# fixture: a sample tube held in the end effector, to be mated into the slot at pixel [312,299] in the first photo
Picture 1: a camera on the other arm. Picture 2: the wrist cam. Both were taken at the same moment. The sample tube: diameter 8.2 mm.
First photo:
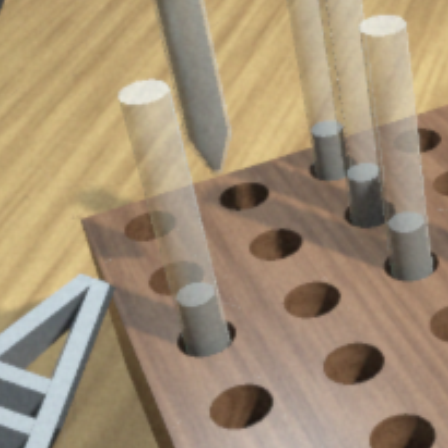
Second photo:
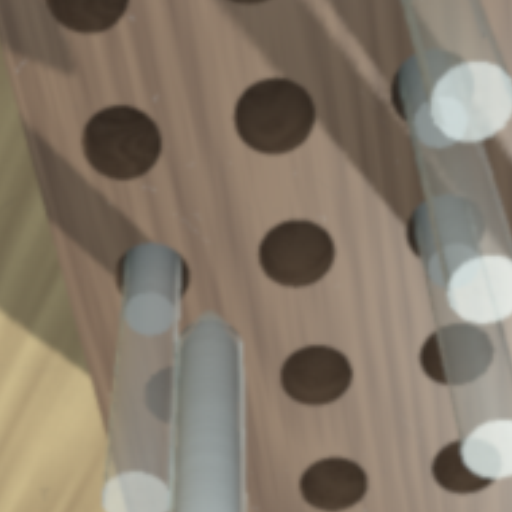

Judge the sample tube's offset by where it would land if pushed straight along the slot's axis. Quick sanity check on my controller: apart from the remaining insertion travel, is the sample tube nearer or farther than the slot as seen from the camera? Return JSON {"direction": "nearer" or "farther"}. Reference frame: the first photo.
{"direction": "farther"}
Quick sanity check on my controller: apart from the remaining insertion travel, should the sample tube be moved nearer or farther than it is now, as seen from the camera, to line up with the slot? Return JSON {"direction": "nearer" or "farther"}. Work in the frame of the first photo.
{"direction": "nearer"}
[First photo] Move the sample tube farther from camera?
No
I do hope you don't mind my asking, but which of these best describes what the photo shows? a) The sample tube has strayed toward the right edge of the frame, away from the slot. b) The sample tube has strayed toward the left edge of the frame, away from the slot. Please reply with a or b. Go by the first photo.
b
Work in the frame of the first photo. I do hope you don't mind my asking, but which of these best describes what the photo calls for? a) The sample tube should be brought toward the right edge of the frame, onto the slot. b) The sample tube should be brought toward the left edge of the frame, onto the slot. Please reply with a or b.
a
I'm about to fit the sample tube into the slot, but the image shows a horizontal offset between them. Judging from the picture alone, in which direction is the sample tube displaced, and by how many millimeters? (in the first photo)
Left, 13 mm.
